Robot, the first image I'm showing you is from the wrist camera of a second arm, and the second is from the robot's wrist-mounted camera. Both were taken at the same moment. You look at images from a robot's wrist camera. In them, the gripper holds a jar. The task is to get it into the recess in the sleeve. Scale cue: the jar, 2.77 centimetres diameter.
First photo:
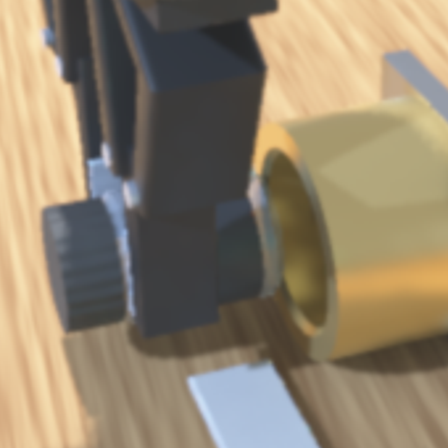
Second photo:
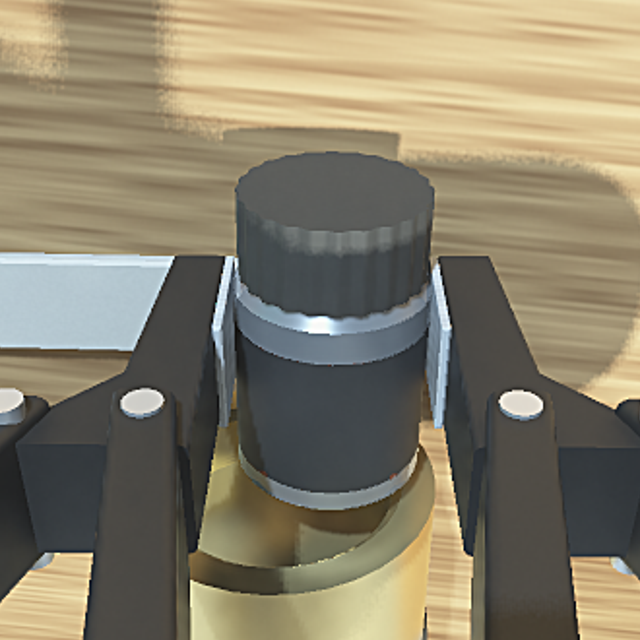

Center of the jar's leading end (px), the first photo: (265, 227)
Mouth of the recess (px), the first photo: (292, 241)
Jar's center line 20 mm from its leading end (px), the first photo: (174, 246)
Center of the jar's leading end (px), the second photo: (327, 458)
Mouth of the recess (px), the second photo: (277, 476)
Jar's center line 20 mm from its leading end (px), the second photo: (330, 351)
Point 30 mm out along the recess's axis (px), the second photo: (273, 313)
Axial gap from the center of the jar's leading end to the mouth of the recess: 3.1 mm
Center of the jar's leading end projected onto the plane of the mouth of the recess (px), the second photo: (327, 474)
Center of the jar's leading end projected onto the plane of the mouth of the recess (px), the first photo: (279, 225)

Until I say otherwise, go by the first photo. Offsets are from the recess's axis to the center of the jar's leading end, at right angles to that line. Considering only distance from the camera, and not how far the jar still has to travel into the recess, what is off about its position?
It is too far from the camera

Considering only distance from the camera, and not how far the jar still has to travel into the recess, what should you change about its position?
Move it closer to the camera

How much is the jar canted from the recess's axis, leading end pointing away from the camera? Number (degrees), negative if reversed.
-1

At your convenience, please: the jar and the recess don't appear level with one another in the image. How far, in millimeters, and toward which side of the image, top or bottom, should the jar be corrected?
Toward the bottom, 3.8 mm

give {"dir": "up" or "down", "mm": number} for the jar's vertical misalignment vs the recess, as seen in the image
{"dir": "up", "mm": 3.8}
